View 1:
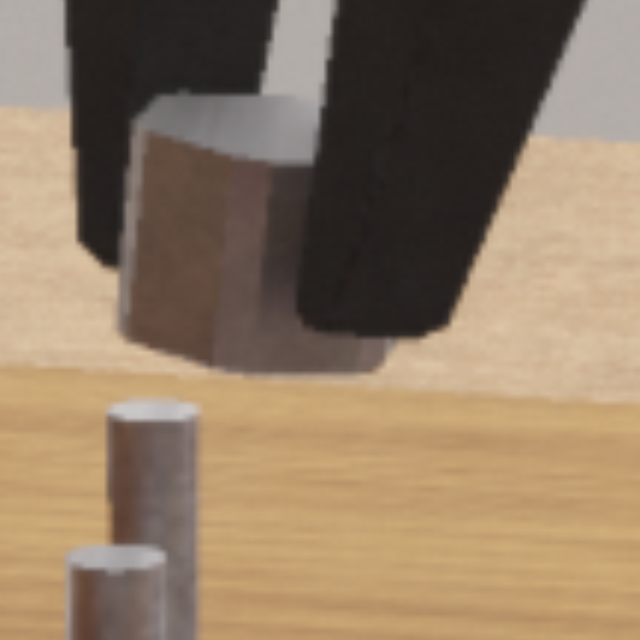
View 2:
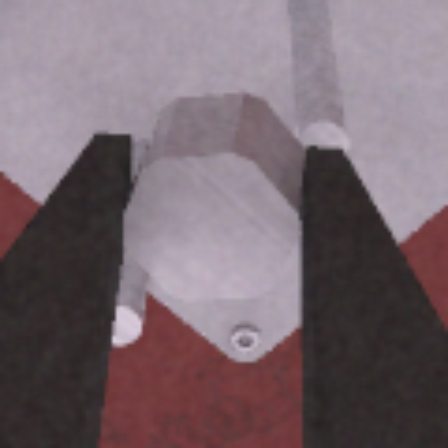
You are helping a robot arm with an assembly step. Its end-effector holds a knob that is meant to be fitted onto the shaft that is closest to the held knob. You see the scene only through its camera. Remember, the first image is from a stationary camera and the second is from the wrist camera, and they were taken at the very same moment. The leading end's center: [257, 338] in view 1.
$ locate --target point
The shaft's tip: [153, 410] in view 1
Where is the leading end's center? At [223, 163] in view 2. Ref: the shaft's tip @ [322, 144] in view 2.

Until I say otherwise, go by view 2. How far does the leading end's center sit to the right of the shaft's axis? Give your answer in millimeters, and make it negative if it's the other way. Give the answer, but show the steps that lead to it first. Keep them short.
Leading end at [223, 163], shaft at [322, 144]
Gap along the axis ≈ 7.1 mm
Pushed straight on, it lands at [225, 135]
Its miss has a component of 97.7 px to the left
Scale that way ≈ 8.53 px/mm
Offset = 97.7 / 8.53 = 11.5 mm
So: -11.5

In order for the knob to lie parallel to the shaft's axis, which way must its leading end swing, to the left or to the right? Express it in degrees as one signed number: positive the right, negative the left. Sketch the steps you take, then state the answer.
Leading end at [223, 163]
10 mm back along its center line: [213, 209]
If it were straight, that would be at [221, 206]
The difference has a component of 8.0 px to the left
At about 9.53 px/mm, that's 8.0 / 9.53 = 0.8 mm
Its rear end leans asin(0.8 / 10) = 5° that way, so its leading end points to the right
So: -5

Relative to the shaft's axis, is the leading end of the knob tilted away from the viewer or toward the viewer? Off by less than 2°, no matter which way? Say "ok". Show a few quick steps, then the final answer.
If it were straight, the knob would be seen about 27° from end-on
It's seen about 30° from end-on
Its rear end leans 30 - 27 = 3° away from the viewer, so its leading end points toward the viewer
So: Toward

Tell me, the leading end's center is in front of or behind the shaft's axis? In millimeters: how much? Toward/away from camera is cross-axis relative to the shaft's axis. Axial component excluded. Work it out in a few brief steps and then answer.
View 2: leading end at [223, 163], shaft at [322, 144]
View 1: leading end at [257, 338], shaft at [153, 410]
Let g be the gap along the axis, d the offset away from view 2's camera, and s the offset to the right in view 2
s ≈ -11.4 mm
In view 2 it looks 0.8 mm out along the axis: 0.44 g + 0.9 d + 0.08 s = 0.8
In view 1 it looks 4.7 mm out along the axis: 0.97 g + 0.17 d + 0.18 s = 4.7
Solving: g = 7.2 mm, d = -1.6 mm
So: 1.6 mm in front
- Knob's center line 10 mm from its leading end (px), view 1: [272, 188]
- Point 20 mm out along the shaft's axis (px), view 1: [153, 113]
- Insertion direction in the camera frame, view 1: [-0.02, 0.96, 0.28]
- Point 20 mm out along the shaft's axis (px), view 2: [332, 229]
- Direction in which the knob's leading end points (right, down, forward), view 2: [0.08, -0.53, 0.84]
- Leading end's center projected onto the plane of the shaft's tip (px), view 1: [257, 446]
